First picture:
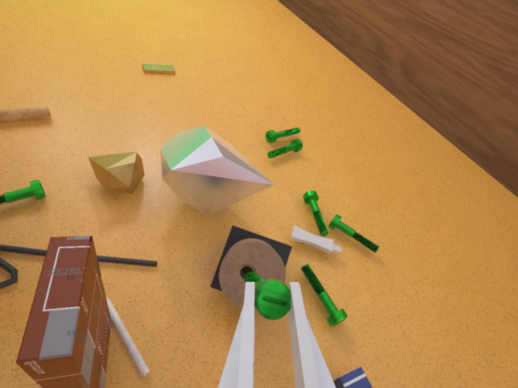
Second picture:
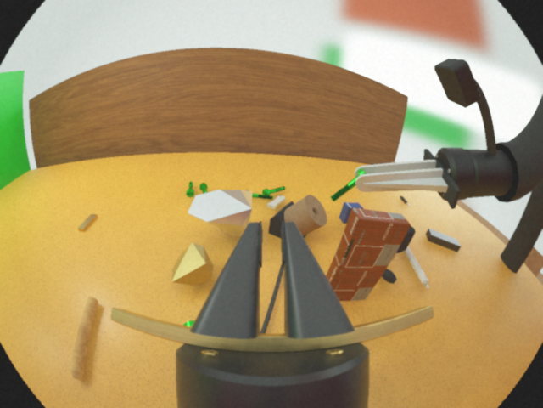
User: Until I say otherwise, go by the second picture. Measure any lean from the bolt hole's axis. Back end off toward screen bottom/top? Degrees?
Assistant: Toward screen top, 6°

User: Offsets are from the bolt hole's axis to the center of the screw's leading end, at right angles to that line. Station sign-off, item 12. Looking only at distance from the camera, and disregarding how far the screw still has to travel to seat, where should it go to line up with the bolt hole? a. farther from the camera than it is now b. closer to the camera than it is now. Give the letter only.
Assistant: b

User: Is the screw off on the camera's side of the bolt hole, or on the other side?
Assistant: the other side

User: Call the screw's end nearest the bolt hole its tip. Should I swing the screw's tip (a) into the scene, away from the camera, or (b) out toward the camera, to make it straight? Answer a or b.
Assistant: a

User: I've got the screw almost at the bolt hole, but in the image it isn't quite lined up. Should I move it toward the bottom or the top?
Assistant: bottom
